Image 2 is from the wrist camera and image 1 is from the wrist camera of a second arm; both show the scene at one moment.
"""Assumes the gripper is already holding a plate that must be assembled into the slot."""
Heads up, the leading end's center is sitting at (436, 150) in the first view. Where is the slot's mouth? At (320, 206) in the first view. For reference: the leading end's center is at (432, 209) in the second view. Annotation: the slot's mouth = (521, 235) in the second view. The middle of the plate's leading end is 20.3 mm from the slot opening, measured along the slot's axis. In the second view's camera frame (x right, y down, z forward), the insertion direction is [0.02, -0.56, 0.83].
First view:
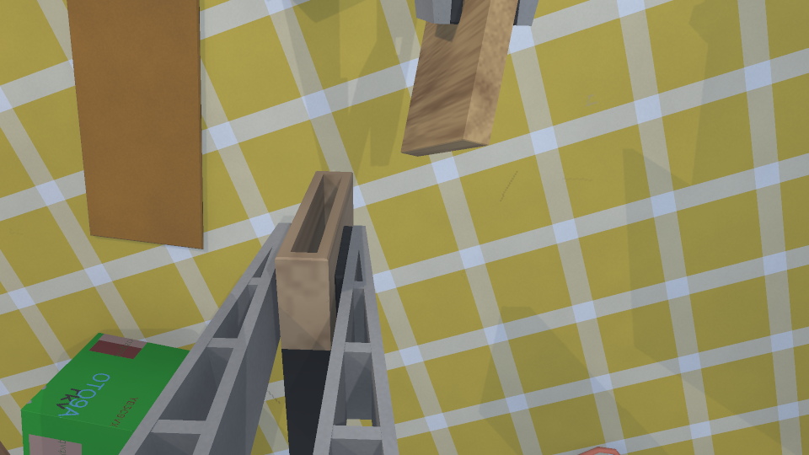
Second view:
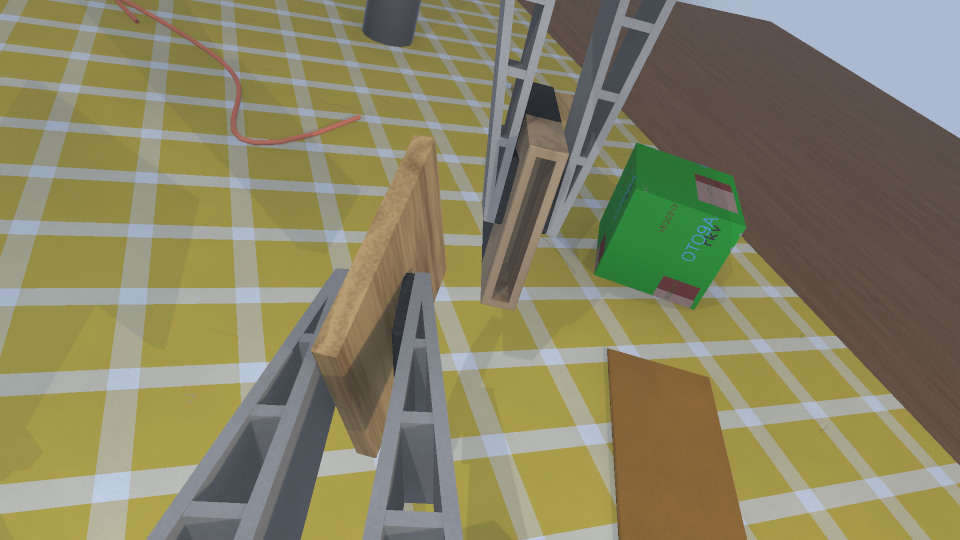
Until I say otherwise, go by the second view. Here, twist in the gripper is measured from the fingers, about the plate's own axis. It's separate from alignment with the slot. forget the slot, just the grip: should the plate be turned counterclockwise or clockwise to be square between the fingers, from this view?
clockwise
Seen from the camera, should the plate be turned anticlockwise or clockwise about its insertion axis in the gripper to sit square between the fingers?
Clockwise
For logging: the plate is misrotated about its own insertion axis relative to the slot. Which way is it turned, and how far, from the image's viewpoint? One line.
counterclockwise 11 degrees
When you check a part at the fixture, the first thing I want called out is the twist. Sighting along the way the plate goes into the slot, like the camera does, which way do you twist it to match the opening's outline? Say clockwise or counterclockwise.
clockwise
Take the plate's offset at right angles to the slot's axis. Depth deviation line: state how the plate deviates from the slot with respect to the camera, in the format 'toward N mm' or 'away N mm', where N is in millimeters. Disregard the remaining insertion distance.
toward 18.7 mm
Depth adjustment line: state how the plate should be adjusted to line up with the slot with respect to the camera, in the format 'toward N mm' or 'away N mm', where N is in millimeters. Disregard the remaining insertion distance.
away 18.7 mm
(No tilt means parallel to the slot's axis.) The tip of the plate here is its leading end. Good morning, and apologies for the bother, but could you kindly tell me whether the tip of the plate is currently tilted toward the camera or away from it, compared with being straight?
Toward
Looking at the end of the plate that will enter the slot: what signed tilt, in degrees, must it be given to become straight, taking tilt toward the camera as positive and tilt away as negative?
-20°
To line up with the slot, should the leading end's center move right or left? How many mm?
Right, 24.4 mm
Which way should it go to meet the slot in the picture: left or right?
Right
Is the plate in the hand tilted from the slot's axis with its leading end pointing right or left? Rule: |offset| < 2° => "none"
Right
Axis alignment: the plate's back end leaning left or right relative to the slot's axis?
Left
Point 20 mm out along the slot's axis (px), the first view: (318, 130)
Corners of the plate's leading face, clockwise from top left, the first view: (400, 152), (462, 139), (488, 145), (418, 156)
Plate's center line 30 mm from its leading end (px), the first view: (462, 13)
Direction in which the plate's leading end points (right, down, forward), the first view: [-0.19, 0.98, 0.04]
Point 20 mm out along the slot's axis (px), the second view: (523, 273)
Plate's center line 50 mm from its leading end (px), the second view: (360, 383)
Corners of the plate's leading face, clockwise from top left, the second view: (414, 133), (435, 137), (446, 268), (430, 265)
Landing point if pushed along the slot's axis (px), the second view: (438, 174)
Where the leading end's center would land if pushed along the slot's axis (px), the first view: (430, 233)
